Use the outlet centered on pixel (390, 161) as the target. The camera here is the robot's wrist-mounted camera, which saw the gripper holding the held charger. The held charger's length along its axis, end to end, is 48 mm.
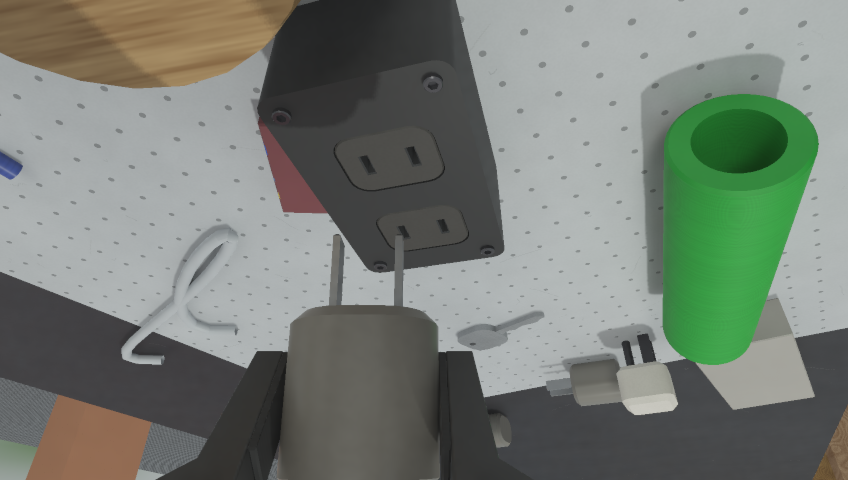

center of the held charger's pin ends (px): (369, 239)
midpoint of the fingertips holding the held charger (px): (365, 370)
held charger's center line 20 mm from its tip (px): (365, 333)
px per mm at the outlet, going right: 3.8
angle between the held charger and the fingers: 42.3°
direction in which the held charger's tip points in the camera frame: [0.00, -0.93, 0.36]
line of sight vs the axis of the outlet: 47.8°
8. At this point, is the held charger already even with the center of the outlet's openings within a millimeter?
no
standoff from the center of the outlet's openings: 33.0 mm
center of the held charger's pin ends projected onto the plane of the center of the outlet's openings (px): (377, 127)
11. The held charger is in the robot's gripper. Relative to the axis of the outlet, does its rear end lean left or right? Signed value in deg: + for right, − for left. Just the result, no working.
1.4
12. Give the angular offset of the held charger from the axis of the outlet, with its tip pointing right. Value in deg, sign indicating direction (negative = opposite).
-1.4
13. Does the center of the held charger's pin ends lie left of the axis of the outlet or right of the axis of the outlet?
left
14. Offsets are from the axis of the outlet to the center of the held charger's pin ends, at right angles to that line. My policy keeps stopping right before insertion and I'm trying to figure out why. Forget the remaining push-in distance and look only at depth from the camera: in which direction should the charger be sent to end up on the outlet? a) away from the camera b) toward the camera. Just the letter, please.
a
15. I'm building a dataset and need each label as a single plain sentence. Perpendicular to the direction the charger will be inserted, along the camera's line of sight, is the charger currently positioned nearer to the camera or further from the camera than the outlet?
It is positioned nearer to the camera.
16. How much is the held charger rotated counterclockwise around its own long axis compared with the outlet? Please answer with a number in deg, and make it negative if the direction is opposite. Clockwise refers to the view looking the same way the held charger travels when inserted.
-15.4
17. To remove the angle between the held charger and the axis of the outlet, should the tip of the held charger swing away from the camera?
yes
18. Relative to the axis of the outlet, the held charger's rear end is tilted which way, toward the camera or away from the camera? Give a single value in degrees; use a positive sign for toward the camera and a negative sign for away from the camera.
-13.0
